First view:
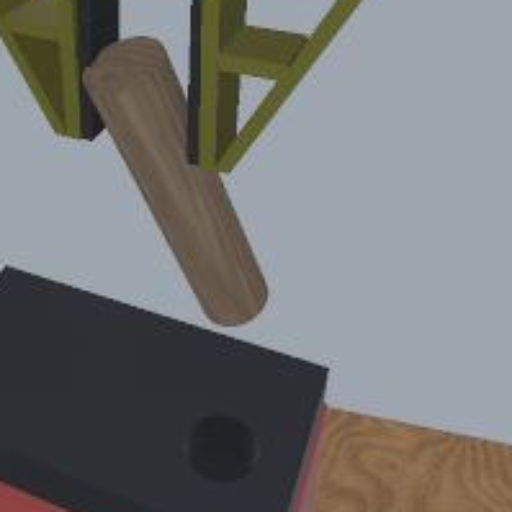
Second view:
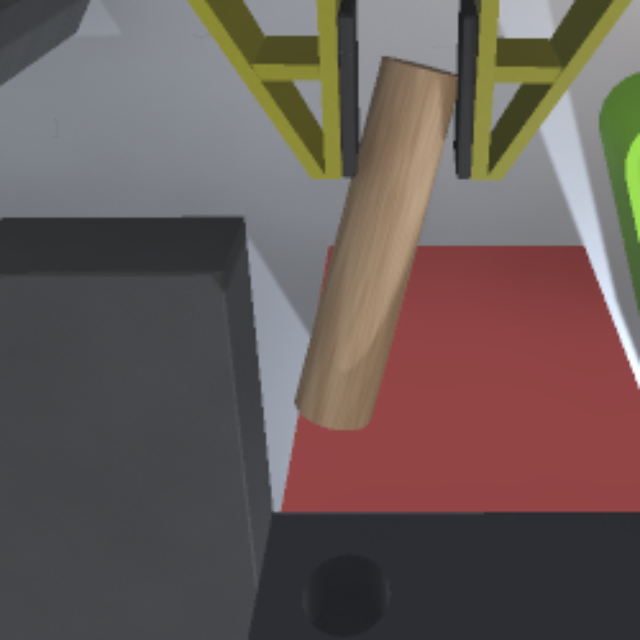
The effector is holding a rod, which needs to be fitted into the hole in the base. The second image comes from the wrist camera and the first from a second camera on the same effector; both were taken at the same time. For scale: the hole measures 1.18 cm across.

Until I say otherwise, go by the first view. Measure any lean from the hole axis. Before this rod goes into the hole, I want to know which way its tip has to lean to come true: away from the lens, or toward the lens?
Toward the lens
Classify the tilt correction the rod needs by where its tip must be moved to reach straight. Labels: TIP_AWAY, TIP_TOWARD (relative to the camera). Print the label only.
TIP_TOWARD
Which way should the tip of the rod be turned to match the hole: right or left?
Left
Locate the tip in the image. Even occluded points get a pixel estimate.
[234, 296]
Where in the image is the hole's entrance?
[221, 447]
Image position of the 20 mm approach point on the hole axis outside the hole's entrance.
[226, 359]
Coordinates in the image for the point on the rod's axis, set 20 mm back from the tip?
[189, 201]
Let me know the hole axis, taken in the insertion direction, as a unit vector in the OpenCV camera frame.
[0.01, 0.87, 0.49]
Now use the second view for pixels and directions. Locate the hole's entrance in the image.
[346, 593]
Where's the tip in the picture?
[333, 408]
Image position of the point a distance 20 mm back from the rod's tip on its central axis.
[374, 251]
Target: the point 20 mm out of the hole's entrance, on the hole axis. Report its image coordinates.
[341, 482]
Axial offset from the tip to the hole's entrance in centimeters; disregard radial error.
3.2 cm
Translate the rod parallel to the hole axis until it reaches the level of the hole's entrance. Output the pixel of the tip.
[342, 596]
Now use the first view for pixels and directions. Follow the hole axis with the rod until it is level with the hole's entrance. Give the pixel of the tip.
[225, 446]
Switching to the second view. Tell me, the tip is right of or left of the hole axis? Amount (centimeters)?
Left, 0.1 cm
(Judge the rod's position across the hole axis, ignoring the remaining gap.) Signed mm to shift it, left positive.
-1 mm
